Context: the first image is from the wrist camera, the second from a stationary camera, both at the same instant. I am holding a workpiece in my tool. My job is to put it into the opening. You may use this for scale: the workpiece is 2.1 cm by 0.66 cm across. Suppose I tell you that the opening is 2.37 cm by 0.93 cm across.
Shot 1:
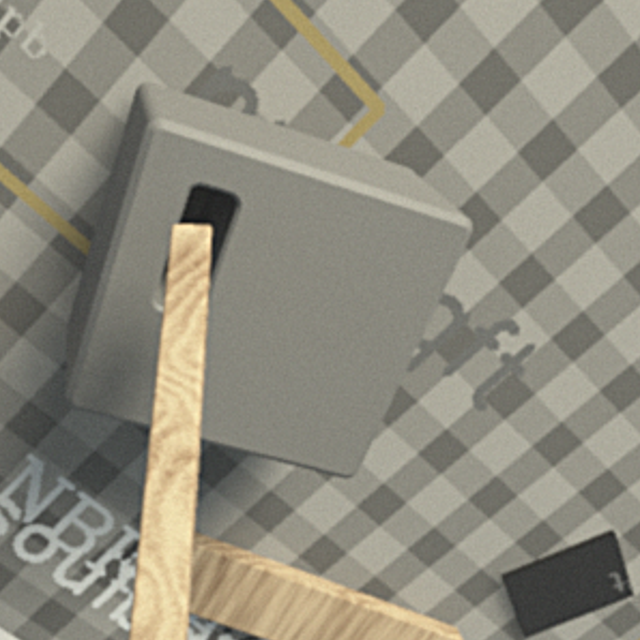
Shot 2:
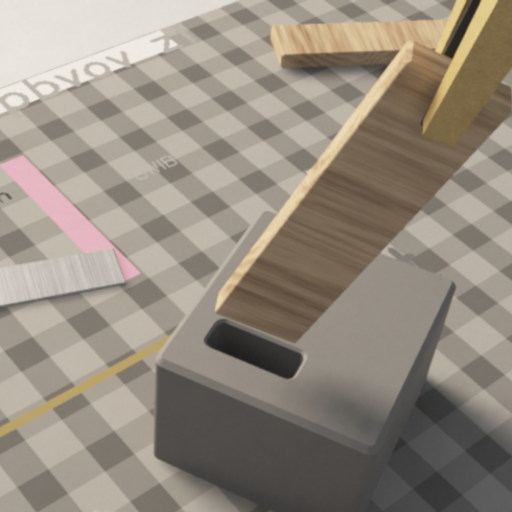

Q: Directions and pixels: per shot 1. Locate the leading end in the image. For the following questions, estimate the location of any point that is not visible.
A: (190, 273)

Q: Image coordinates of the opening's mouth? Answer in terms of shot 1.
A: (195, 253)

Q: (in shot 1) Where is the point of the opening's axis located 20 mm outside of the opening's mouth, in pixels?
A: (207, 289)

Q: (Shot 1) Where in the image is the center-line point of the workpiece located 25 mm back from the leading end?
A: (182, 373)

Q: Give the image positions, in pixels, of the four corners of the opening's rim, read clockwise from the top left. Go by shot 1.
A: (192, 183), (240, 198), (198, 317), (152, 304)

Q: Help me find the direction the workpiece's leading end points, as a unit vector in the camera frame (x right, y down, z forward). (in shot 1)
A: [0.07, -0.77, 0.63]

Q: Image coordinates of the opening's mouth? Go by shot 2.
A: (255, 348)

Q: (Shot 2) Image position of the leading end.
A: (256, 318)

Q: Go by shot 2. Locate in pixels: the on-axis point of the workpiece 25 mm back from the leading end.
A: (302, 263)

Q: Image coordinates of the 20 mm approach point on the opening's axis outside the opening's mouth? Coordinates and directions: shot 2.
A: (262, 292)

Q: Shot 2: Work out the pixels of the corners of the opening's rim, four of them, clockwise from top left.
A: (220, 318), (306, 353), (291, 379), (203, 343)

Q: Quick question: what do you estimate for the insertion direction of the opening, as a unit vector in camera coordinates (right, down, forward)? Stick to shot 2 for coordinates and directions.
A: [-0.08, 0.67, 0.74]

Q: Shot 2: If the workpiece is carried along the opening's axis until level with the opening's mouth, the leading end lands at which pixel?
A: (252, 354)

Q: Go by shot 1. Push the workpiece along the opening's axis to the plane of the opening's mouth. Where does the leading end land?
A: (184, 250)

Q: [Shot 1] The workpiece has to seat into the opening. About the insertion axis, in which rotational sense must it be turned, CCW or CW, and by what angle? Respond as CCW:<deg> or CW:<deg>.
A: CW:18.2

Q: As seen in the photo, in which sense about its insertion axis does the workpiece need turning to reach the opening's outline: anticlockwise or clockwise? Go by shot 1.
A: clockwise

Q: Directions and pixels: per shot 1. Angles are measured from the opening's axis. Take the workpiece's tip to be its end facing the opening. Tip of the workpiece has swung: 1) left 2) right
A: 2

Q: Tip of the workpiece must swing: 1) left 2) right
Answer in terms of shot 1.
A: 1

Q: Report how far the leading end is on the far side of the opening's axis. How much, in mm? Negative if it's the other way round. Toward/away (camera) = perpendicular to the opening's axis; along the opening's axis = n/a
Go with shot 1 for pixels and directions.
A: -1

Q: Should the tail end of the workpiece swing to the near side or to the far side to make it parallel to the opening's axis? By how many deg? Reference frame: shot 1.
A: 17.0 deg to the near side

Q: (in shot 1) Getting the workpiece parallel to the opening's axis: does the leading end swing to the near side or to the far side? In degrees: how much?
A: 17.0 deg to the far side
